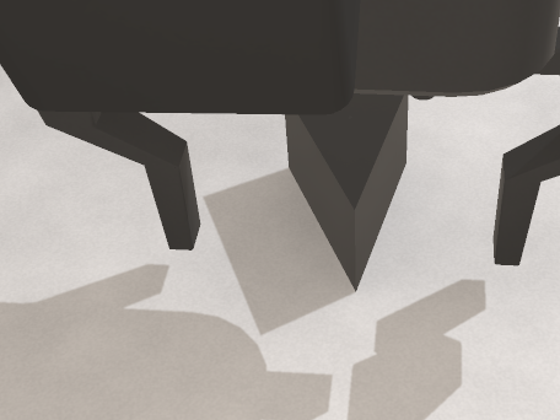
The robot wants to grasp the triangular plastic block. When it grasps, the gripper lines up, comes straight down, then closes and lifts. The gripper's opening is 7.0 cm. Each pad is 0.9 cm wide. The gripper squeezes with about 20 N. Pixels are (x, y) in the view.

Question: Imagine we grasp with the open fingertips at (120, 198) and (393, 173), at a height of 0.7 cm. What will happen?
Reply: A finger hits the triangular plastic block on the way in.
